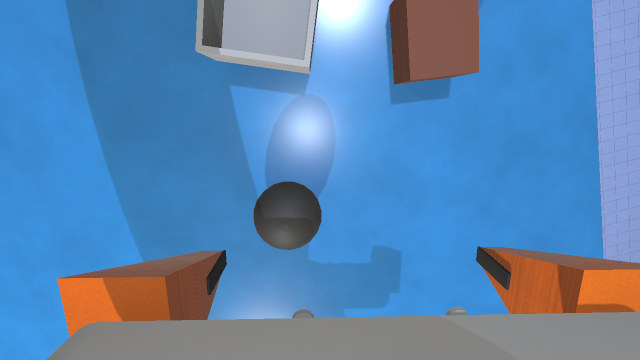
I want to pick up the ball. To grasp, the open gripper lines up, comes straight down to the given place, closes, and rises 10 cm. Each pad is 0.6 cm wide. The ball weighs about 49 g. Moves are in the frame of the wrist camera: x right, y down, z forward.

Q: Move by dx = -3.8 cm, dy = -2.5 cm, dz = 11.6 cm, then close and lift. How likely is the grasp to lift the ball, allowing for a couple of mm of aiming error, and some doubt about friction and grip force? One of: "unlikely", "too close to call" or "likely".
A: unlikely
